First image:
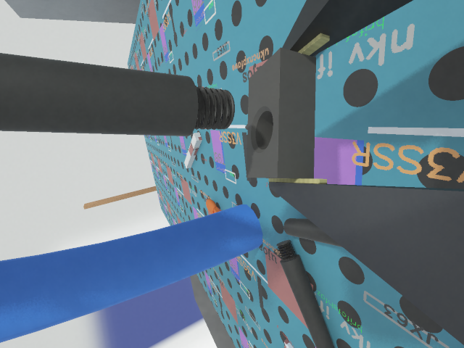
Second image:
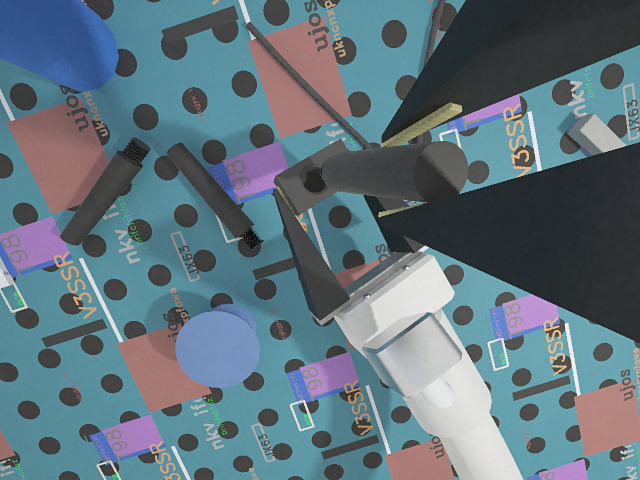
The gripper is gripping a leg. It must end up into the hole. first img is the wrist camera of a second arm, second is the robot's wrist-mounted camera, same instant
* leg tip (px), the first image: (225, 110)
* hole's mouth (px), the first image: (260, 130)
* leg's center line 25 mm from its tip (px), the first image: (163, 105)
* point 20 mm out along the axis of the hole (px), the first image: (218, 124)
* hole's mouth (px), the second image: (315, 179)
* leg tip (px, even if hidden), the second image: (332, 172)
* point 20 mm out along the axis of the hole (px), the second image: (323, 171)
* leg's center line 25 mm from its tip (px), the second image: (345, 172)
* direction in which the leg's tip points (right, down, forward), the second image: [-0.22, -0.22, 0.95]
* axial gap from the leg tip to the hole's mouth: 18.4 mm
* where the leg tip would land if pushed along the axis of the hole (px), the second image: (325, 179)
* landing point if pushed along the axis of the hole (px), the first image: (264, 116)

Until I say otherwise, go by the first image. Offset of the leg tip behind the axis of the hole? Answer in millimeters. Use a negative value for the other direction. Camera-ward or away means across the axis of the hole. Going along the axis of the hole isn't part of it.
-1.5

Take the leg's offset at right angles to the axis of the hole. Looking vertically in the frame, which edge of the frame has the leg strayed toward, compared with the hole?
The top edge

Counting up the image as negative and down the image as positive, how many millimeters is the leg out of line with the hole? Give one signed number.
-6.2 mm

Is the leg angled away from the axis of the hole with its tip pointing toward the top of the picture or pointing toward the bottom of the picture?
up

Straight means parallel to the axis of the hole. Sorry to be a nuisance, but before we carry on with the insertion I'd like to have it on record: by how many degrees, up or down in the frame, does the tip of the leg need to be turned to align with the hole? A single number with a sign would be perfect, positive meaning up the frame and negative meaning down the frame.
-4°

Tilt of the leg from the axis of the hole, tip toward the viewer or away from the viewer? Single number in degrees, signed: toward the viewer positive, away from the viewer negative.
-14

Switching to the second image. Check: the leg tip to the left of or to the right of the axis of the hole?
right

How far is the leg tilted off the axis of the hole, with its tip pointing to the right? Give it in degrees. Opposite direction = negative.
0
